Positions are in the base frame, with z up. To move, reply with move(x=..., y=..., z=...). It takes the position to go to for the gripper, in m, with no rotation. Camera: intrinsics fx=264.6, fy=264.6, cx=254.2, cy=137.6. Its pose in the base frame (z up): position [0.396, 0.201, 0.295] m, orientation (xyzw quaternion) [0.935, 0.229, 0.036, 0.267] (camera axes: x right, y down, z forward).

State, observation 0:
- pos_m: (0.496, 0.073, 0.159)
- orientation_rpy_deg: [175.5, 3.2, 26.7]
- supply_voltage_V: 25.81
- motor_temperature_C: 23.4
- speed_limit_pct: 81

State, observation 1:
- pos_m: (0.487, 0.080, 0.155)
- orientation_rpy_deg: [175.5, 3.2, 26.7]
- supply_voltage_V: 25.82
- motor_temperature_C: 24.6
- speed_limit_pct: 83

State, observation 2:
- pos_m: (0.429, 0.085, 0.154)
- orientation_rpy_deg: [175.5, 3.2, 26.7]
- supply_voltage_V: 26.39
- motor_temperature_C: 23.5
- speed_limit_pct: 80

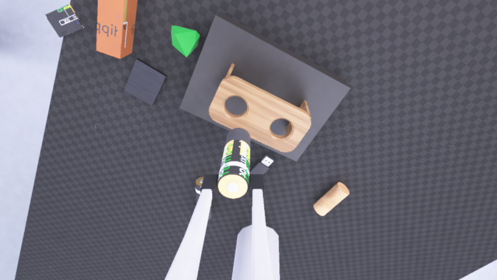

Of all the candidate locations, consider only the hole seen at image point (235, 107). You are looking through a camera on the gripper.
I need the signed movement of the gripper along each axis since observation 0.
(-0.067, 0.012, -0.005)
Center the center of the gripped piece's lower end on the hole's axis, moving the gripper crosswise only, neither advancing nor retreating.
move(x=0.416, y=0.100, z=0.154)
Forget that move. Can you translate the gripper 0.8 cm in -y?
move(x=0.429, y=0.077, z=0.154)
